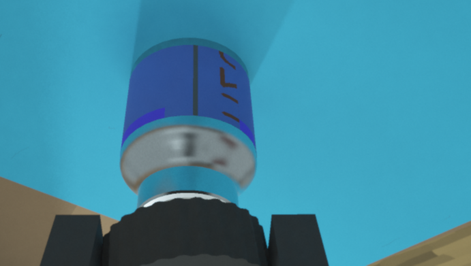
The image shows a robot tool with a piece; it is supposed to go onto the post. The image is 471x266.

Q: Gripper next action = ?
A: Tilt the piece's tail end 6 degrees left and 4 degrees away from the camera, pivoting on its leading end. Shift the piece 1.0 mm right and 31.0 mm away from the camera. Then push it straight on.
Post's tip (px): (187, 220)
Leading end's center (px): (183, 246)
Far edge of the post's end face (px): (187, 243)
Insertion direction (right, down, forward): [-0.01, -0.73, 0.68]
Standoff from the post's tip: 24.6 mm
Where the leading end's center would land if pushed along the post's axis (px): (185, 160)
